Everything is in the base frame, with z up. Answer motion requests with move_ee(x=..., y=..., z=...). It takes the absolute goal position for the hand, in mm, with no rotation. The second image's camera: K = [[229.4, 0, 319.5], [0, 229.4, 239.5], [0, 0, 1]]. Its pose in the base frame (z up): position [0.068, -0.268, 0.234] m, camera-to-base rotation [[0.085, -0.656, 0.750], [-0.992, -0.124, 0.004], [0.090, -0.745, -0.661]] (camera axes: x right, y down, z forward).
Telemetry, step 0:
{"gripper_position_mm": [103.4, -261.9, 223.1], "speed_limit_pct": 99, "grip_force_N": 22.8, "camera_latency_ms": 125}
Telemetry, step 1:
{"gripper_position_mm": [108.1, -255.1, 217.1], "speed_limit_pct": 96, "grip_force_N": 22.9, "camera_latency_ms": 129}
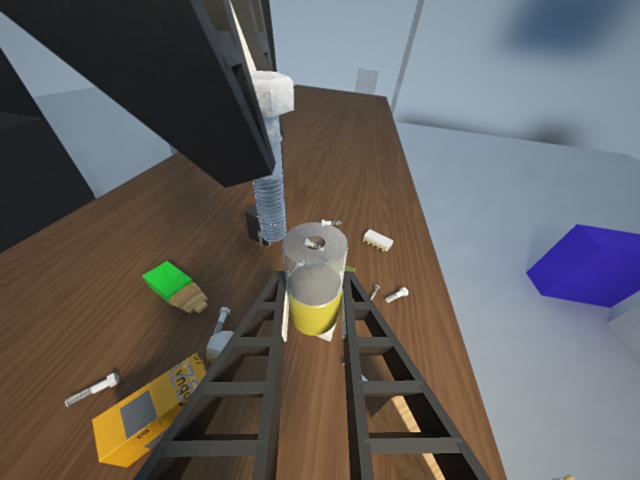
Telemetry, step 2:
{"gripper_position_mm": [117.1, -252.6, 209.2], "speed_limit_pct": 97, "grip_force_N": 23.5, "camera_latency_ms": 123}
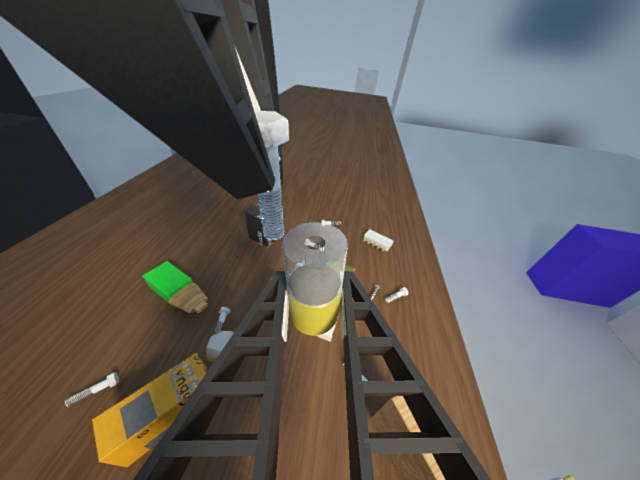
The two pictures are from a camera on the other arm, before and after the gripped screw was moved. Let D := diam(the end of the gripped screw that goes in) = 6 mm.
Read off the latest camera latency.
123 ms
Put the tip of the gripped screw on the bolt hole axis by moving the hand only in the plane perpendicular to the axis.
move_ee(x=118.3, y=-264.4, z=210.0)
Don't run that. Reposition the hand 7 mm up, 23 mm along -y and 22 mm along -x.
move_ee(x=95.1, y=-275.6, z=216.2)
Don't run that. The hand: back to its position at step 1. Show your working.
Now at [117.1, -252.6, 209.2]
Move by [-9.0, -2.5, 7.9]
x: 117.1 - 9.0 = 108.1
y: -252.6 - 2.5 = -255.1
z: 209.2 + 7.9 = 217.1
So: move_ee(x=108.1, y=-255.1, z=217.1)
